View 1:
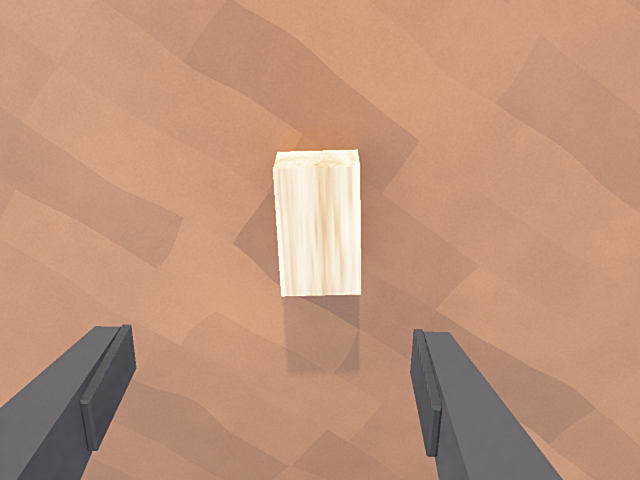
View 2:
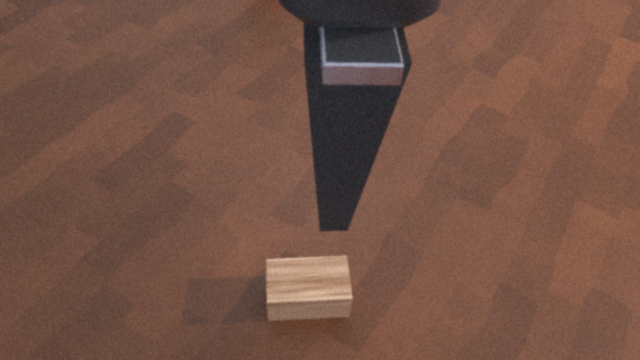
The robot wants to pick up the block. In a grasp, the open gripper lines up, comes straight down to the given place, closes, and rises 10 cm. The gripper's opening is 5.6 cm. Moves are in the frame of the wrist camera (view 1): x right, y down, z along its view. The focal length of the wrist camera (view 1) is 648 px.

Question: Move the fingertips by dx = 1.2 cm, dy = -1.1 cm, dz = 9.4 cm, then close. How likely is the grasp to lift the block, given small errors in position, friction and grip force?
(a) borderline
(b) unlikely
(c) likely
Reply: c

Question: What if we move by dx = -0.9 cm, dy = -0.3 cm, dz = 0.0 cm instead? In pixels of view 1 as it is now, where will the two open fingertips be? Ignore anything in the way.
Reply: (88, 330) and (365, 334)

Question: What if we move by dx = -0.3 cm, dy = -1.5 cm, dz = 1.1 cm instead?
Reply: (135, 271) and (390, 275)
